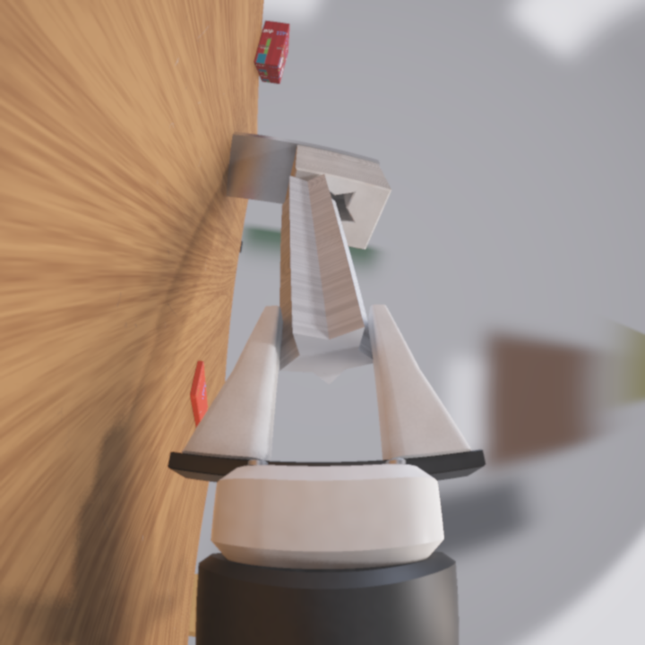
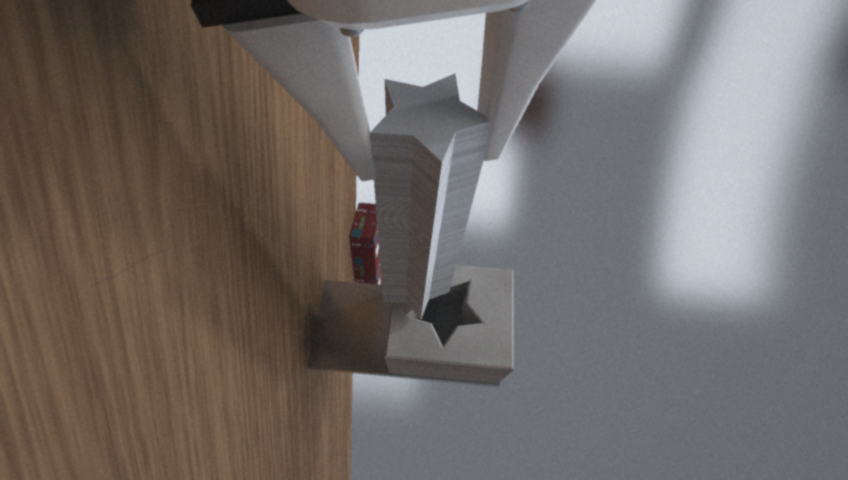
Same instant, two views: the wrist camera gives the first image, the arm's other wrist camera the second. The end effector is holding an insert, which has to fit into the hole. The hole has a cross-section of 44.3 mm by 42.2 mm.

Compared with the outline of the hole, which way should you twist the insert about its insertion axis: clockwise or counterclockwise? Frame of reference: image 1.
Twist it clockwise.
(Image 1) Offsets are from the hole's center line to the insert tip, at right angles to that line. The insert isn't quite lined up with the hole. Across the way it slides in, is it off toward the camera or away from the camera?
toward
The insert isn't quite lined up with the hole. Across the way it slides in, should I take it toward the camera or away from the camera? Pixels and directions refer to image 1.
away
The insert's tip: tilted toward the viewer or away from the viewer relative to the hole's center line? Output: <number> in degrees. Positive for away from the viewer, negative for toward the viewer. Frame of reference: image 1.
3
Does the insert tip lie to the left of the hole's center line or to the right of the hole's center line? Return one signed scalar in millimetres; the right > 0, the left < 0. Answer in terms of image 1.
-15.7
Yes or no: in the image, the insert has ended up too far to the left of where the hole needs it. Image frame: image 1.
Yes
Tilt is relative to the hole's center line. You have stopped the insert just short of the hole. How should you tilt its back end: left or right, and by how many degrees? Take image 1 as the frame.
Left, 3°
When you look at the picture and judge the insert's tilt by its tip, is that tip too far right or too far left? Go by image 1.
The tip is too far left.
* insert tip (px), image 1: [308, 195]
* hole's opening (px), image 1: [330, 209]
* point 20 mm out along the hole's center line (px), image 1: [331, 223]
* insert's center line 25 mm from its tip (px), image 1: [310, 210]
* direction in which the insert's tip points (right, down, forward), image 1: [-0.09, -0.76, 0.64]
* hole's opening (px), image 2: [445, 307]
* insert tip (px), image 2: [414, 287]
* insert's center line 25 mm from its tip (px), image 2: [416, 269]
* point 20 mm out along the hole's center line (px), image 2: [447, 296]
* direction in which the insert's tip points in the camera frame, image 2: [-0.05, 0.50, 0.86]
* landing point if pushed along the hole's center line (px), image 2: [414, 288]
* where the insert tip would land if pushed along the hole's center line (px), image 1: [308, 193]
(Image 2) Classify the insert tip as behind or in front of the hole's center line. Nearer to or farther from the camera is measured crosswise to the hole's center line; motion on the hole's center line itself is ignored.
behind
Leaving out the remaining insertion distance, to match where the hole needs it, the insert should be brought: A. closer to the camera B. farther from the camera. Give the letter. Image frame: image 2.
A
